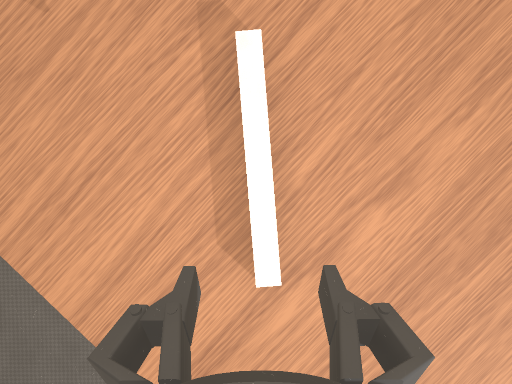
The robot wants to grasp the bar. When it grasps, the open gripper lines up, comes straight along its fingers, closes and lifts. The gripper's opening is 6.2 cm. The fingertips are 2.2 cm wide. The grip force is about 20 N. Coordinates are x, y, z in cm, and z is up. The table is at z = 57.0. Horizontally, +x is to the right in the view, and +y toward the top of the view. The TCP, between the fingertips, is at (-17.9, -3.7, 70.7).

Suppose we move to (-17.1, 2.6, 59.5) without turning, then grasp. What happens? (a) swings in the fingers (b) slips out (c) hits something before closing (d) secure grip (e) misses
d

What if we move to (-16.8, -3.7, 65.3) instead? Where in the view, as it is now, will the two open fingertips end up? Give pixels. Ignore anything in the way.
(230, 254) and (319, 253)

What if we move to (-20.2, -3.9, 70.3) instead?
(155, 281) and (273, 280)
